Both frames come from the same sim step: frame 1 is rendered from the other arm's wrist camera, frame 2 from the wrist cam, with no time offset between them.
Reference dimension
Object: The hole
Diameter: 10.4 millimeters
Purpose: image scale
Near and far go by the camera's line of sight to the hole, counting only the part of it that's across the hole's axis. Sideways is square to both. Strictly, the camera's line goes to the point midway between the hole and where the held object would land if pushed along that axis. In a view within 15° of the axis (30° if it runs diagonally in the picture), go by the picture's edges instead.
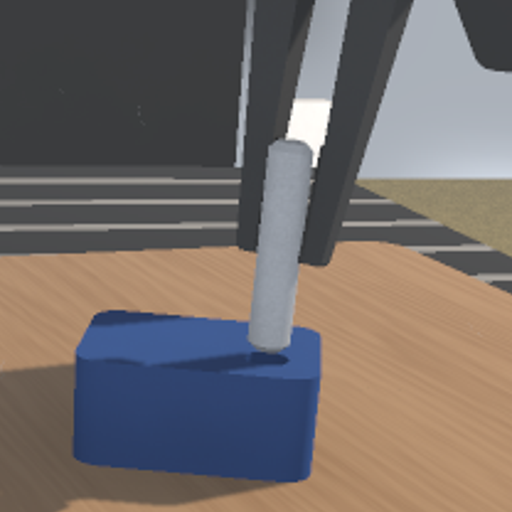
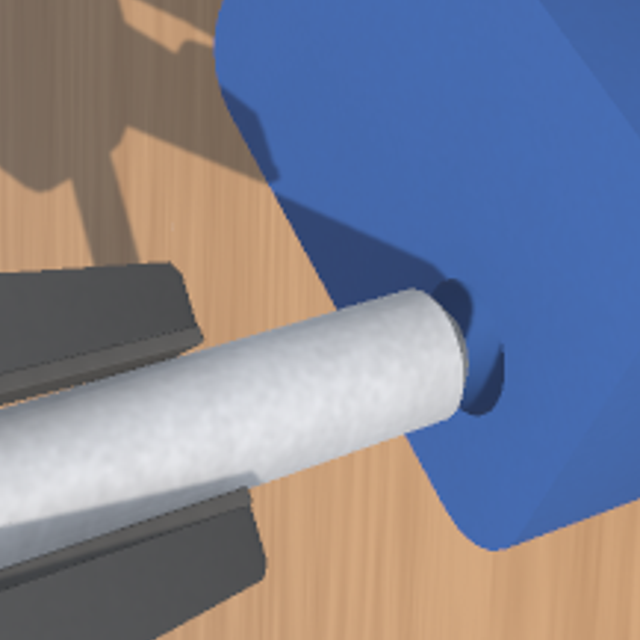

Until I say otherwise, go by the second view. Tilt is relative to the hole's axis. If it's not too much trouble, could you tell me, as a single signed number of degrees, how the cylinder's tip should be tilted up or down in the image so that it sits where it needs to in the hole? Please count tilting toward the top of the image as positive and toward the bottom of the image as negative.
-2°

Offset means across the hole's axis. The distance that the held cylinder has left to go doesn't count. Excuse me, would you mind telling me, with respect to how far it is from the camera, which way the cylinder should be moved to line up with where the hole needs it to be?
Farther from the camera

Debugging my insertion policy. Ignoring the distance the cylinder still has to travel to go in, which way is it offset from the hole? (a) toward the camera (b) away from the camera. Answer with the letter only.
a

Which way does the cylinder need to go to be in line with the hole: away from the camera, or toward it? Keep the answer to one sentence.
It needs to go away from the camera.
